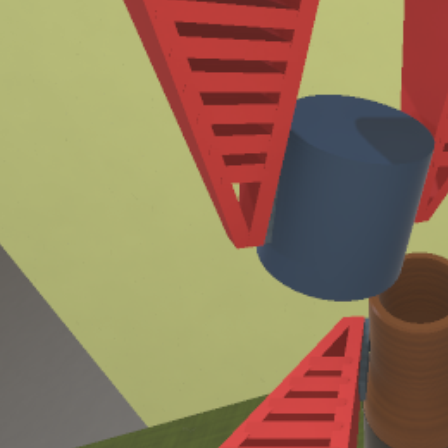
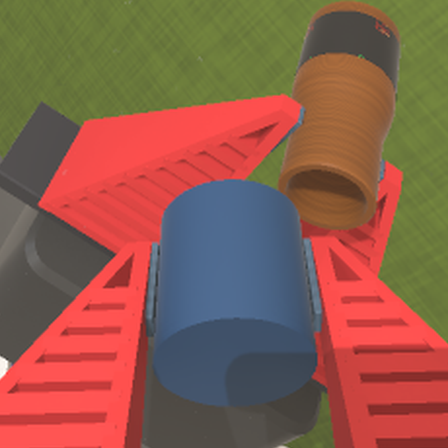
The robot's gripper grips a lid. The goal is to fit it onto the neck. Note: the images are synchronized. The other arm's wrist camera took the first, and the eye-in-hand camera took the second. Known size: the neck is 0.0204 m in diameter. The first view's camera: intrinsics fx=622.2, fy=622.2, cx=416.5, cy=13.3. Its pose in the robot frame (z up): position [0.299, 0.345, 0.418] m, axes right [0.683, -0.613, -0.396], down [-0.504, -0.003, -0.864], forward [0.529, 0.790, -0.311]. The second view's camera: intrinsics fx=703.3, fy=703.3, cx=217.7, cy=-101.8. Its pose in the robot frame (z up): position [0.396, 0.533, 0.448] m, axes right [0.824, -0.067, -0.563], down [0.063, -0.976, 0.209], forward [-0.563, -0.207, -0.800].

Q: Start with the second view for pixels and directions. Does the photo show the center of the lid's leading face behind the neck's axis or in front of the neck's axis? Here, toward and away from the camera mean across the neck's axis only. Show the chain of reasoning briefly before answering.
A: The second view: leading end at [230, 224], neck at [325, 198]
The first view: leading end at [330, 251], neck at [419, 288]
Let g be the gap along the axis, d the offset away from the second view's camera, and s the offset to the right in the second view
s ≈ -16.9 mm
In the second view it looks 8.8 mm out along the axis: 0.8 g + 0.6 d + 0.04 s = 8.8
In the first view it looks 6.0 mm out along the axis: 0.7 g - 0.64 d + 0.31 s = 6.0
Solving: g = 13.7 mm, d = -2.5 mm
Answer: in front

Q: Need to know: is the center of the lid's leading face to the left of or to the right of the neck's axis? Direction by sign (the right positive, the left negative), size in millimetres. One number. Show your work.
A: Leading end at [230, 224], neck at [325, 198]
Gap along the axis ≈ 13.8 mm
Pushed straight on, it lands at [247, 166]
Its miss has a component of 83.6 px to the left
Scale that way ≈ 4.94 px/mm
Offset = 83.6 / 4.94 = 16.9 mm
Answer: -16.9

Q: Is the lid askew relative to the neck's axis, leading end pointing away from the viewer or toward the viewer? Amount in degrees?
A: 2° away
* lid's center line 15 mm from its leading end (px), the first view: [347, 177]
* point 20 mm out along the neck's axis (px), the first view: [420, 205]
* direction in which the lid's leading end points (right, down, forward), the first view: [-0.24, 0.95, 0.21]
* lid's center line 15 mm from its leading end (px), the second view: [233, 302]
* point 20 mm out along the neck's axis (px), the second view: [309, 291]
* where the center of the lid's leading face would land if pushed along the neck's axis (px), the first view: [333, 308]

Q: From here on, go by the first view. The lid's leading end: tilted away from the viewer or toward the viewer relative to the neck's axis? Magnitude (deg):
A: 8° toward

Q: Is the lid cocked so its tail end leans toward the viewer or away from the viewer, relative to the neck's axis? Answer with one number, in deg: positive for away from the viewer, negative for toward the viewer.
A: 8
